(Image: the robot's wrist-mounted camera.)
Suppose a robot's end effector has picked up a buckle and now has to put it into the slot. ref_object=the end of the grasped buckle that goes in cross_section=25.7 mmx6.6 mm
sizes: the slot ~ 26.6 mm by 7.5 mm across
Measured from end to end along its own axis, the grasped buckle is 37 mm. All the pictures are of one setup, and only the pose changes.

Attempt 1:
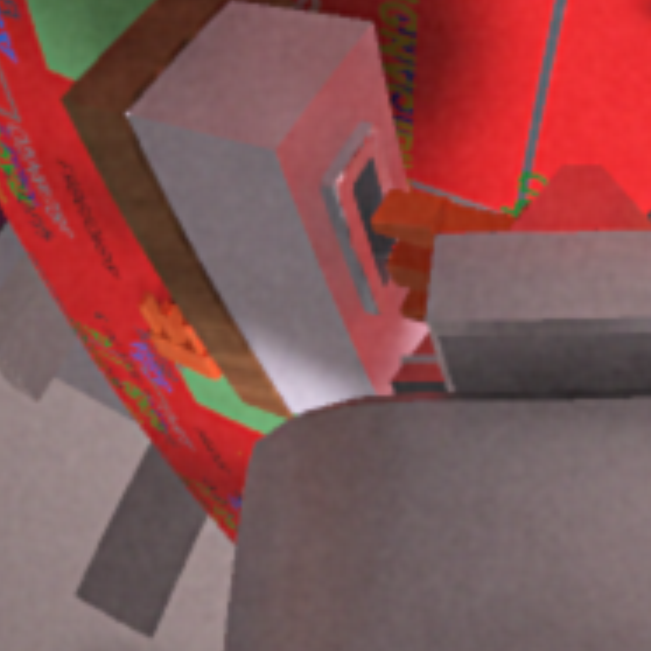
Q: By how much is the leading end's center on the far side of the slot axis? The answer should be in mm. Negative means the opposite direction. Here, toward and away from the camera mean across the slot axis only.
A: -13.9

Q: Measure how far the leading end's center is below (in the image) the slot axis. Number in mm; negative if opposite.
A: 3.9

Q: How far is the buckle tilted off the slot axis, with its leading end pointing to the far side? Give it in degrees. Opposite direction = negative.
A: 0

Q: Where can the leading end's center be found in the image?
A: (396, 256)

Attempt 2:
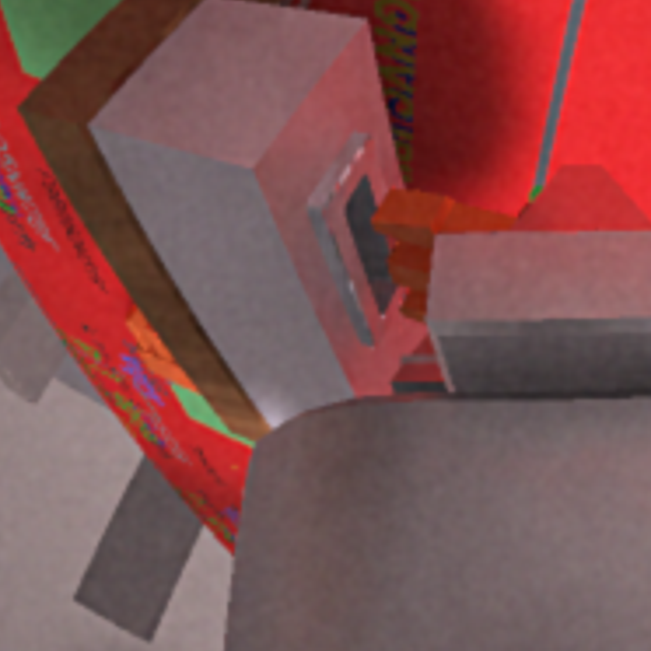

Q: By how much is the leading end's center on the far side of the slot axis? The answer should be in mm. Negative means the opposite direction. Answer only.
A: 0.0

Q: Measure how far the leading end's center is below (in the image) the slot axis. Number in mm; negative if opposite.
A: 0.0

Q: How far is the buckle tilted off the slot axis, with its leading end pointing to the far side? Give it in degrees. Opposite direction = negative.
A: 0

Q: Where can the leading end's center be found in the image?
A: (396, 255)

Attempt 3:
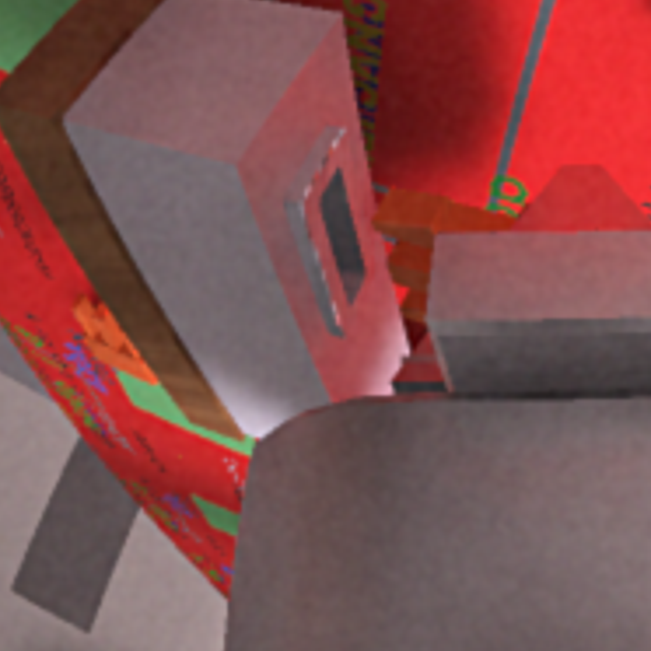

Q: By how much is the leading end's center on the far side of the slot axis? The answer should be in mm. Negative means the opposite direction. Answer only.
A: 0.1

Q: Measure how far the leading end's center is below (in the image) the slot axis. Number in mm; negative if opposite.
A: 0.1

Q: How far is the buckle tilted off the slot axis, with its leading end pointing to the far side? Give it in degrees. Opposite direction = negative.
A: 5

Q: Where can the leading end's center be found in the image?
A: (396, 255)

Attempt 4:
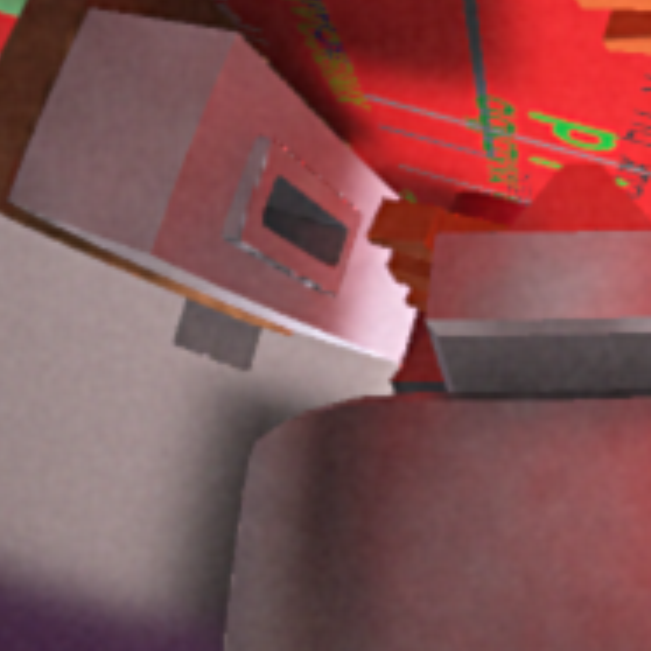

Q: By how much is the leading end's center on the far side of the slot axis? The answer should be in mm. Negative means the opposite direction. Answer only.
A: 2.8

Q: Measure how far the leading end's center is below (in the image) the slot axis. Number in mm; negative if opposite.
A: 0.9

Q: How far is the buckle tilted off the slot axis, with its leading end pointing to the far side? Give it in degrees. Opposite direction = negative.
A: 0

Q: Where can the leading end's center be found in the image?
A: (396, 255)

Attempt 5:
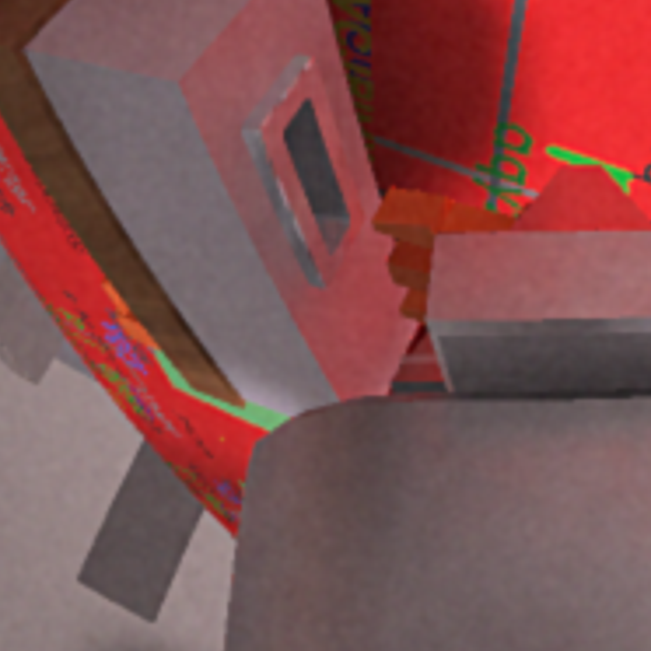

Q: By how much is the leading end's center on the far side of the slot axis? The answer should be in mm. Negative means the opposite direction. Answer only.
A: 9.9

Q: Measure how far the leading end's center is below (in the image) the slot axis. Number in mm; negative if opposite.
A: 7.5

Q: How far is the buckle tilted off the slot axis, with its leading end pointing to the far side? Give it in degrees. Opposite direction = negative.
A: 0

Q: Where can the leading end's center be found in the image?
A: (396, 255)
